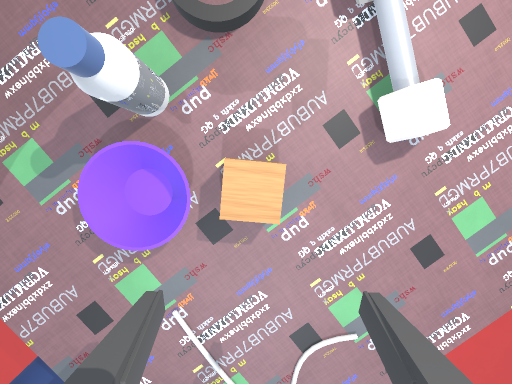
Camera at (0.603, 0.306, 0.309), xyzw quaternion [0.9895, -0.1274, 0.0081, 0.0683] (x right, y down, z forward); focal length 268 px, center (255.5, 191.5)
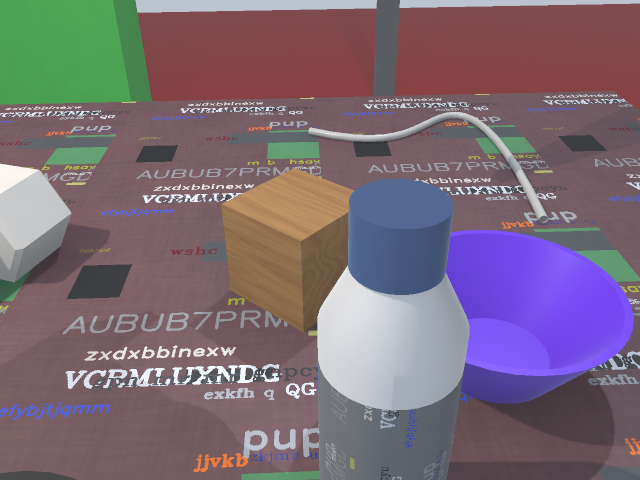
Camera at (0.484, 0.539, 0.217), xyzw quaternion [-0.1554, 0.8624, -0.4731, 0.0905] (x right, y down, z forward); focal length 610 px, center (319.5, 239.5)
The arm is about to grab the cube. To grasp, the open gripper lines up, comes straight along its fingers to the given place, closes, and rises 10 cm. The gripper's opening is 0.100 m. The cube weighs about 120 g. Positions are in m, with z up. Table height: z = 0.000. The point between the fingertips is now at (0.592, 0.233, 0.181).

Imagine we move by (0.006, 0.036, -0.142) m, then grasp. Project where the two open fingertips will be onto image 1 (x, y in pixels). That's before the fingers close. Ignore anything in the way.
(202, 191) and (301, 193)

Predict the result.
It's held firmly, and lifts cleanly.

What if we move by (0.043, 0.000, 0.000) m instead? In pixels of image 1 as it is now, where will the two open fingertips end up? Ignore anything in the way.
(247, 278) and (441, 280)

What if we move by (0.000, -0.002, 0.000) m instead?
(165, 303) and (361, 304)

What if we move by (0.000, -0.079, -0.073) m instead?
(220, 340) and (342, 340)
